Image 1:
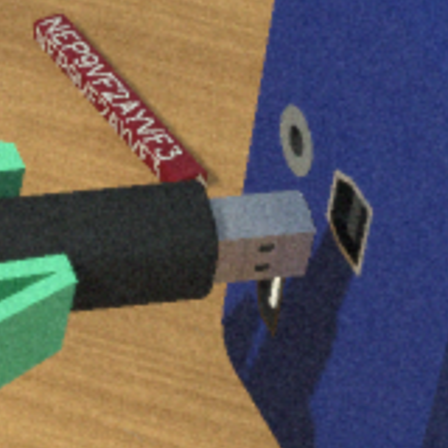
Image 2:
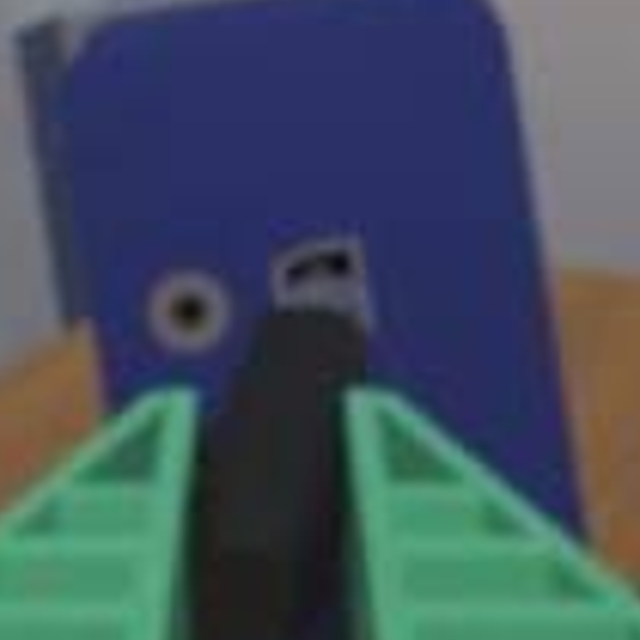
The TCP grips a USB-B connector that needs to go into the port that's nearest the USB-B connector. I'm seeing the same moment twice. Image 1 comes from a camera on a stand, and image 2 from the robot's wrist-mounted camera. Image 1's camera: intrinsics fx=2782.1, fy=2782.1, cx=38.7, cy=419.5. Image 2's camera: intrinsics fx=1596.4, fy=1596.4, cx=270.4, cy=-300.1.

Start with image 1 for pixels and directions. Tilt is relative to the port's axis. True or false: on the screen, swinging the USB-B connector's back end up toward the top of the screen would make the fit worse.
True

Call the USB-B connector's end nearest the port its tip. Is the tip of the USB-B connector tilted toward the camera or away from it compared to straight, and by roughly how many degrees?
Toward the camera, 8°
